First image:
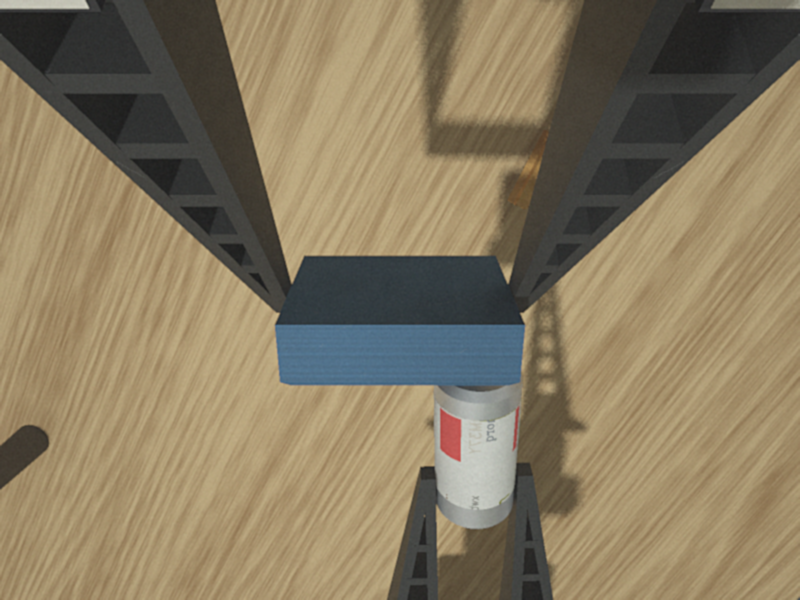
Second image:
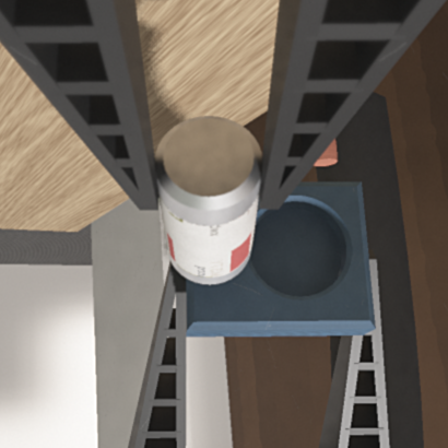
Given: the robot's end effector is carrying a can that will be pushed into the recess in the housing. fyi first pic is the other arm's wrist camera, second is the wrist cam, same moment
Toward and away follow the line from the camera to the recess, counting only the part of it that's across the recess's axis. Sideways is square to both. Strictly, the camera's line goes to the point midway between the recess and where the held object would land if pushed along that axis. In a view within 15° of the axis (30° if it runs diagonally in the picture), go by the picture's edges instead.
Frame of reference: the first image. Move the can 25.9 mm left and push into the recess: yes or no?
No. Swing the can's rear end 7.7° closer to the camera, pivoting on its leading end. Then make that move, and guide it straight in.
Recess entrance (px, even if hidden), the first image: x=377, y=341
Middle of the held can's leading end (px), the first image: x=478, y=368
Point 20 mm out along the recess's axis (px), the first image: x=378, y=408
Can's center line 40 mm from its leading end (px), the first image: x=474, y=478
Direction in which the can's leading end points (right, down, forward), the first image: [-0.04, -0.86, -0.52]
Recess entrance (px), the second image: x=298, y=246
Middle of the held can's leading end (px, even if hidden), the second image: x=209, y=246
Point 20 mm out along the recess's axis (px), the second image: x=311, y=226
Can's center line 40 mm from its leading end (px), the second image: x=208, y=178
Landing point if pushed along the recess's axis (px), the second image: x=208, y=253
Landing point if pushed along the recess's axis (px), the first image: x=479, y=344
